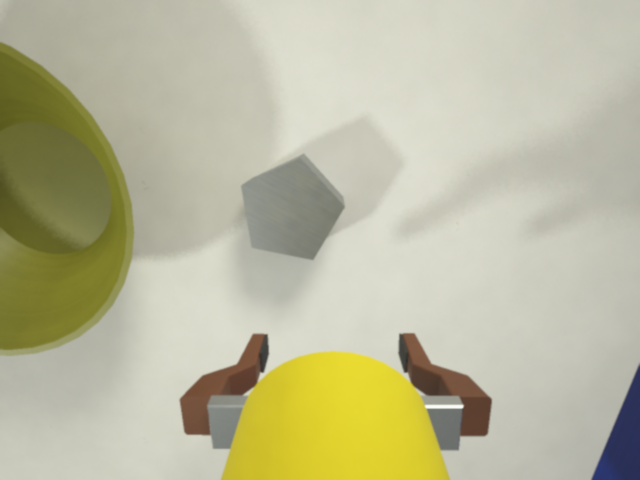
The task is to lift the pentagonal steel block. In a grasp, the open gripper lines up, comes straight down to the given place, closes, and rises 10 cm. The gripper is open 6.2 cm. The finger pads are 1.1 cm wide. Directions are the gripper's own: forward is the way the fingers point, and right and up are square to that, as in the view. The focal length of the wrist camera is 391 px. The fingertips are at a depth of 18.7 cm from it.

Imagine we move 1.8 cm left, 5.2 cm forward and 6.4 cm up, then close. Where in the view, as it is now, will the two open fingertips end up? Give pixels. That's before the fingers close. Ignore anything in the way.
(245, 193) and (355, 191)

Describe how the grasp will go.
It's held firmly, and lifts cleanly.
